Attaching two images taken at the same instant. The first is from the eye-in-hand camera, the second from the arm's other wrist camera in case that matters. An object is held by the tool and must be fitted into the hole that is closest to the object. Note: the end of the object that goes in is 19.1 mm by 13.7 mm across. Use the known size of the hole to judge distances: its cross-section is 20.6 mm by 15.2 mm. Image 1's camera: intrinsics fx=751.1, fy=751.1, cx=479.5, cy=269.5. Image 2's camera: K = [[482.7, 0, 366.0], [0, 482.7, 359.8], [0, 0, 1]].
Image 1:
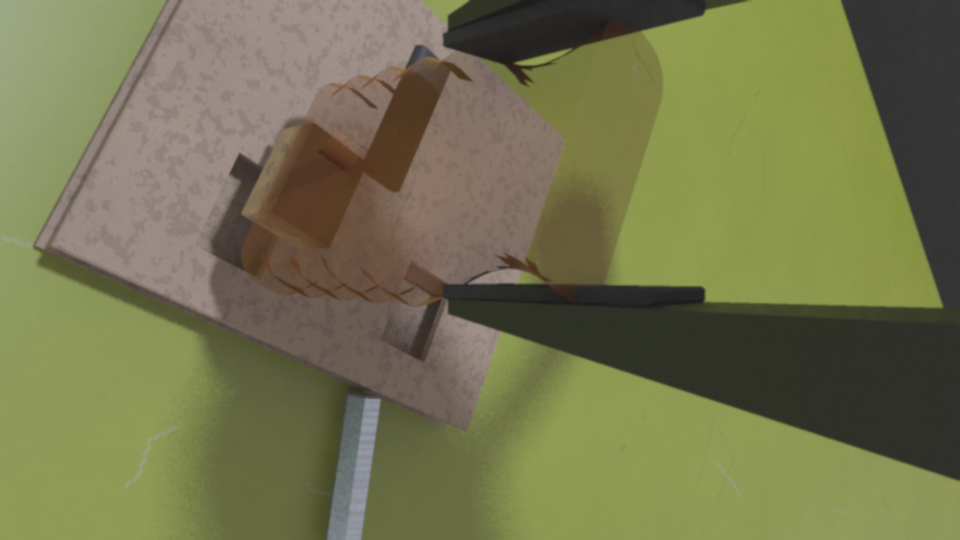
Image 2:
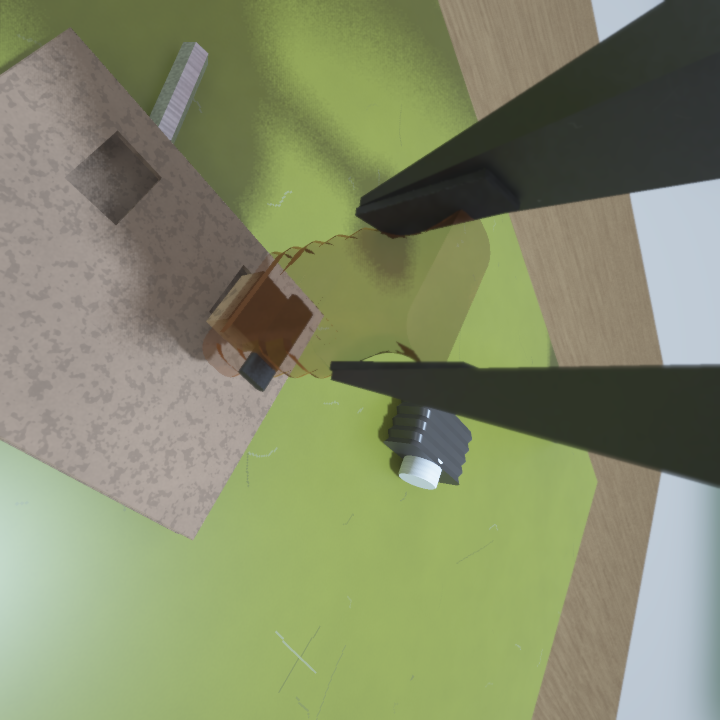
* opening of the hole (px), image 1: (249,216)
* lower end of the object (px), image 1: (288,189)
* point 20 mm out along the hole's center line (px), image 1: (303,214)
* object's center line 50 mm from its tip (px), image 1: (461,171)
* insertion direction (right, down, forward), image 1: [-0.71, -0.03, 0.71]
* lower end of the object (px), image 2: (238,314)
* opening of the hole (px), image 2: (243,303)
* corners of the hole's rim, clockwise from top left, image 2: (243,264), (273,296), (243,343), (208,311)
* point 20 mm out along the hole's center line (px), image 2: (282,297)
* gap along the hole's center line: 0.61 cm
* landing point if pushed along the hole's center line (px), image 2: (227,315)
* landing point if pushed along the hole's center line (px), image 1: (272,190)
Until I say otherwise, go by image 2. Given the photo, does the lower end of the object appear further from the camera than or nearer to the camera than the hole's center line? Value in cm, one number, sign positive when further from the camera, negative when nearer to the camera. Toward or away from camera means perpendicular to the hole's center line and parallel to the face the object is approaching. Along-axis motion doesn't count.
-0.68
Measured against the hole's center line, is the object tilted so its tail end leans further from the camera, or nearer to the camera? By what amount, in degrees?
nearer, 0.3 degrees
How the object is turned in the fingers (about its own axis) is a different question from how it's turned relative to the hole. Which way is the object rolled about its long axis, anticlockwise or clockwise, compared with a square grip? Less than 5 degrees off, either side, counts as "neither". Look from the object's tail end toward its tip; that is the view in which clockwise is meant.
clockwise
